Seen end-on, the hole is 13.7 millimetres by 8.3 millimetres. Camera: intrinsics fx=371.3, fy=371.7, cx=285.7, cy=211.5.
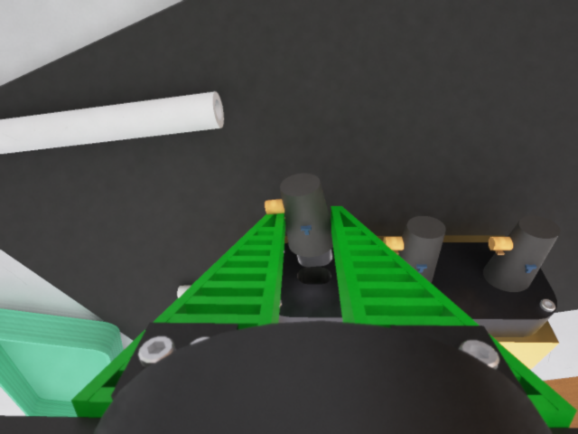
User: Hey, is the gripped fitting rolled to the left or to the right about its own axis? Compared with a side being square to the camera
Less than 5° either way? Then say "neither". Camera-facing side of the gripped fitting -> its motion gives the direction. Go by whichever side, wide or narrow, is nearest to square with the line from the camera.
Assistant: Left
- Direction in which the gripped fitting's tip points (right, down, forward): [0.18, 0.68, 0.71]
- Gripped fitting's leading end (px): (315, 258)
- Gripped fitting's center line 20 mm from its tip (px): (308, 225)
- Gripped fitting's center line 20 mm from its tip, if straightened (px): (316, 224)
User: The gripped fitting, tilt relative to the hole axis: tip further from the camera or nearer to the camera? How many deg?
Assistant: 2° further
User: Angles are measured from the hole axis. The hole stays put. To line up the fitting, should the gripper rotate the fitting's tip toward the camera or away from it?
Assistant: Rotate the tip 2° toward the camera.
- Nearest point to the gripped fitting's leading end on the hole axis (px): (314, 263)
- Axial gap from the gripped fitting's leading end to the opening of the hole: 8 mm
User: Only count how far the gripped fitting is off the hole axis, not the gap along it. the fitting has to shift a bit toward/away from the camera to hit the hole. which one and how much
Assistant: toward, 3 mm
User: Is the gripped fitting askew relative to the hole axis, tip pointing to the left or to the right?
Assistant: Right
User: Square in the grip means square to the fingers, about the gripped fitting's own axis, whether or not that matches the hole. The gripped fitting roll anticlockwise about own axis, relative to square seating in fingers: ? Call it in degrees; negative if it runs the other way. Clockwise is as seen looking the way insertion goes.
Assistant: 0
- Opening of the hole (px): (314, 275)
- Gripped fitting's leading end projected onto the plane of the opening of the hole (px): (314, 270)
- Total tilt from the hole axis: 8°
